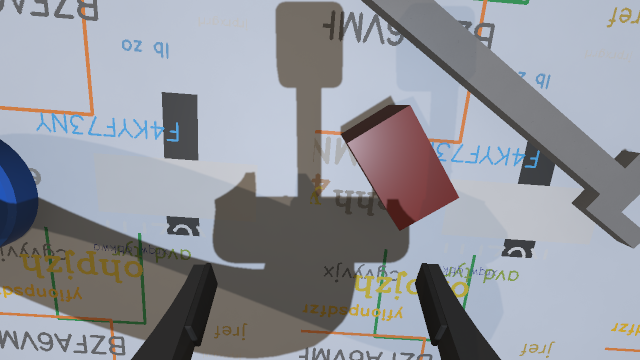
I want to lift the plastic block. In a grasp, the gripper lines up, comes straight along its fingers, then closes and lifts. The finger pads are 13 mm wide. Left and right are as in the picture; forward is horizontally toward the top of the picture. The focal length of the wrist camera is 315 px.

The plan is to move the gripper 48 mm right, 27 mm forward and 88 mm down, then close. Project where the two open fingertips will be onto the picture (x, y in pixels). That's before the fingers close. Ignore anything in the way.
(331, 162) and (453, 162)

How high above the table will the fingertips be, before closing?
25 mm

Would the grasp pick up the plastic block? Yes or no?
Yes
